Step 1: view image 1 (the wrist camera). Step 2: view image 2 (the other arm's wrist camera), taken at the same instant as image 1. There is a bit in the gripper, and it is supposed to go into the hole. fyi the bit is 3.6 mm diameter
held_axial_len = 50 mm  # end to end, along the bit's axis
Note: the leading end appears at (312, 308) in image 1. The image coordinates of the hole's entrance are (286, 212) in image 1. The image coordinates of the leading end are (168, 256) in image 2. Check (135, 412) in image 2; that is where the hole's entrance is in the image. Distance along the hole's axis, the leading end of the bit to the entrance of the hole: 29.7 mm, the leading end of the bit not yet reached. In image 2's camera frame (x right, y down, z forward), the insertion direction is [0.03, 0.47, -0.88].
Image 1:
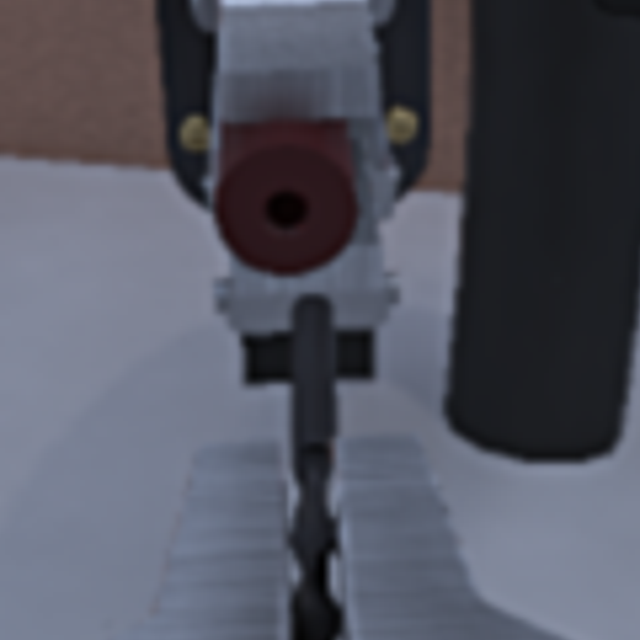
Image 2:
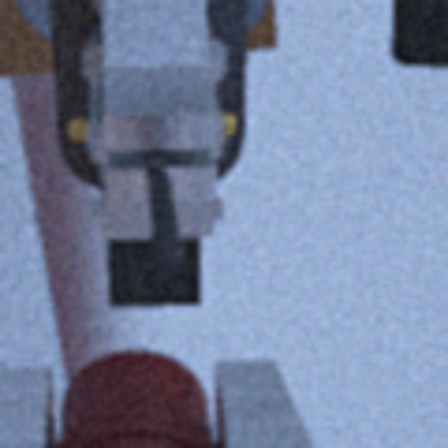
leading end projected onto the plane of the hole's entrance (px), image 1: (304, 169)
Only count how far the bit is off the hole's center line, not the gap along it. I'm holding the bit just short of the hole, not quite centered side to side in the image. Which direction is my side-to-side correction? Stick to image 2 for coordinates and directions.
Leftward.
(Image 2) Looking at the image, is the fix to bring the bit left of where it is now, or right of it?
The fix is to bring it left.
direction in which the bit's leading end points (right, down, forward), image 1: [-0.01, -0.44, 0.90]
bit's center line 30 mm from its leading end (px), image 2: (157, 166)
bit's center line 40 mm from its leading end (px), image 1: (318, 619)
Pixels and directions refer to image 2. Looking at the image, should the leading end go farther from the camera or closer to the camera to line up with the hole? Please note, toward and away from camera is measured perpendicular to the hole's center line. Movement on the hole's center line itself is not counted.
farther
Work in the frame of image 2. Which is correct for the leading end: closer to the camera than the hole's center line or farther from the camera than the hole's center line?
closer
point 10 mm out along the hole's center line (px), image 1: (287, 255)
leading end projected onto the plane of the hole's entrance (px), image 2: (181, 393)
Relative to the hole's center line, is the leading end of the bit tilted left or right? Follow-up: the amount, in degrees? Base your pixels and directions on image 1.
right, 1°
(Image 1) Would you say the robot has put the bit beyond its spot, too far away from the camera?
No
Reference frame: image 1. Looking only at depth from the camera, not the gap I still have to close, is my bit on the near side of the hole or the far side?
It's on the near side.
